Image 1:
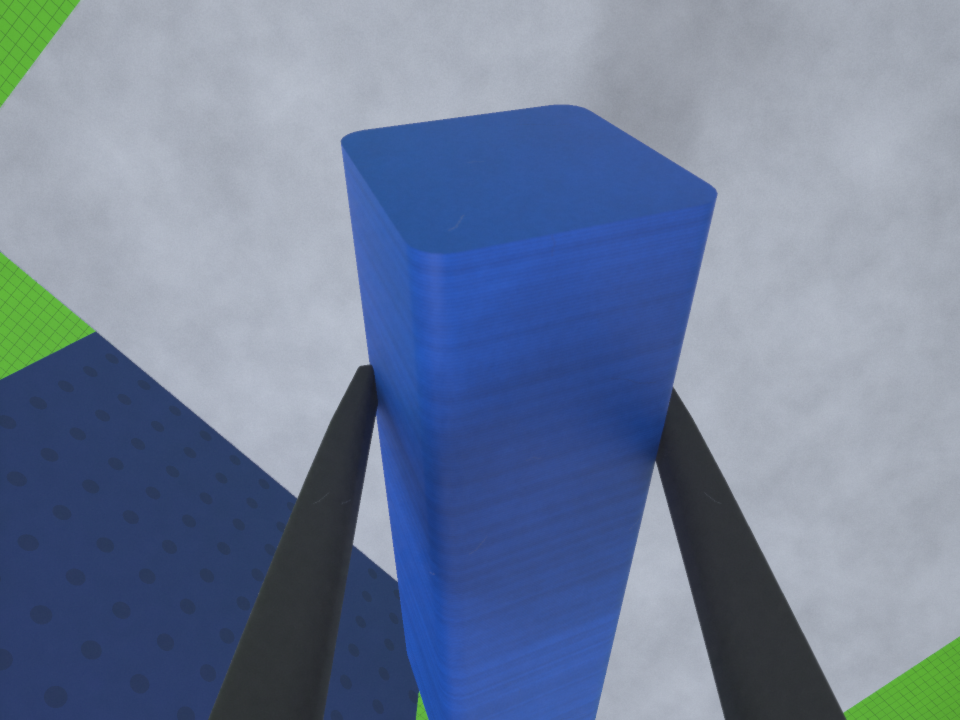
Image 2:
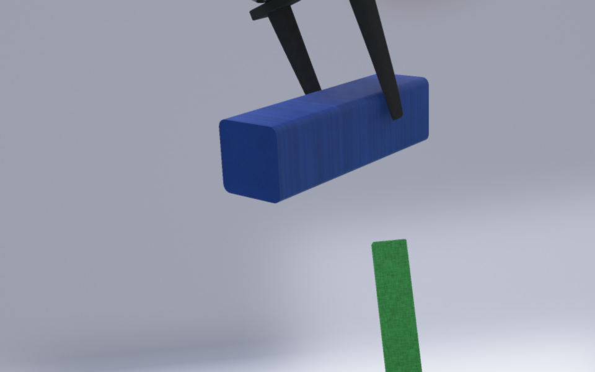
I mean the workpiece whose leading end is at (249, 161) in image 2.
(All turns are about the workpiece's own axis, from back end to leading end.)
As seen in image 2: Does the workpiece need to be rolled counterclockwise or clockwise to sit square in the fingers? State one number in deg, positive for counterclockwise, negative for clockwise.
22
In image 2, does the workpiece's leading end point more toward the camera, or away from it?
toward
